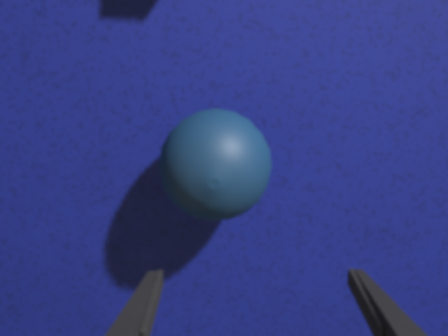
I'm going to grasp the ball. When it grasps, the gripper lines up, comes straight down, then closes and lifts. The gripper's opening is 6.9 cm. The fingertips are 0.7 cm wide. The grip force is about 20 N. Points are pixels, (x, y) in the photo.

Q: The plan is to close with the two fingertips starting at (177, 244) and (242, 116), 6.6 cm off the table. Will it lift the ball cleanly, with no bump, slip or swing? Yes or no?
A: No
